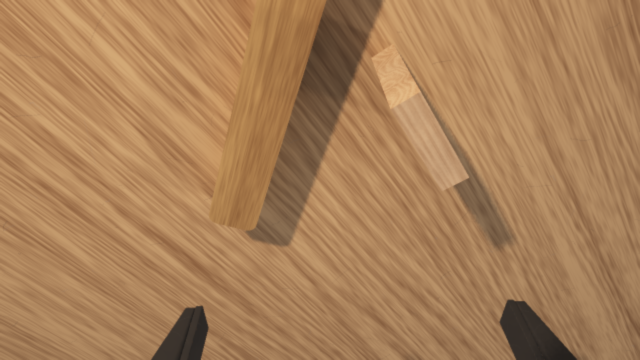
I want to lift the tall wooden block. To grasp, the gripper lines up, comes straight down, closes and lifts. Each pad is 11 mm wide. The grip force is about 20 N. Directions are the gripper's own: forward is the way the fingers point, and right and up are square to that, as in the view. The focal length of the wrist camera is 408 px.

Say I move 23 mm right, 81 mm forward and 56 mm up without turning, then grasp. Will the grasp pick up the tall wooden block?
No.

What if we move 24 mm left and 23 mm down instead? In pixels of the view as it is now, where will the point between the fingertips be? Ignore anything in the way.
(283, 357)

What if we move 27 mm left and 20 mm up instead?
(260, 270)

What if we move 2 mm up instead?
(356, 308)

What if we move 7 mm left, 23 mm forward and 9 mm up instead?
(328, 240)

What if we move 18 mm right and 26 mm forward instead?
(398, 254)

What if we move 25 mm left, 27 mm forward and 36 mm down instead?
(287, 316)
